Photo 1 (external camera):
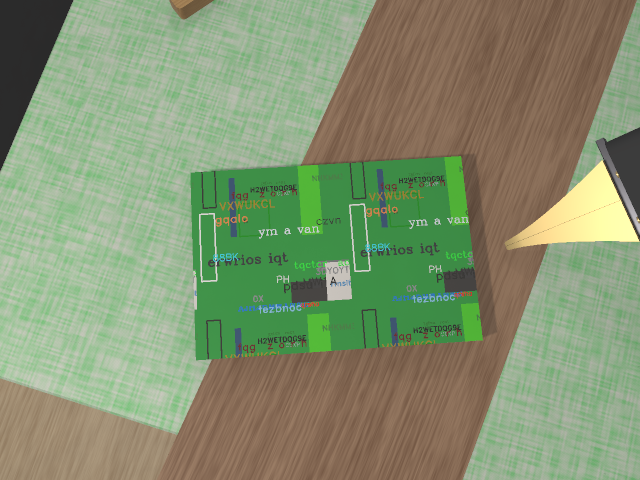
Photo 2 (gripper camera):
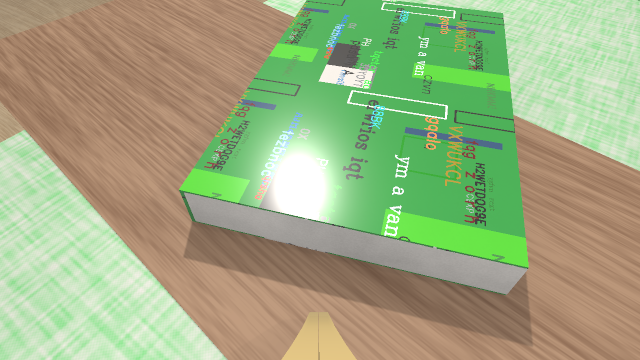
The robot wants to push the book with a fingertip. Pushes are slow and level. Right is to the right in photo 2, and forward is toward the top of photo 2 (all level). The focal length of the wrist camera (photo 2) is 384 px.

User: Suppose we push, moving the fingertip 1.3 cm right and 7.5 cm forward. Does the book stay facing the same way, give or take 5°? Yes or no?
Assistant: Yes

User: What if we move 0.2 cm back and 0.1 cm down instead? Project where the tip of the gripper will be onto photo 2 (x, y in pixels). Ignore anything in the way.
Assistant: (318, 323)
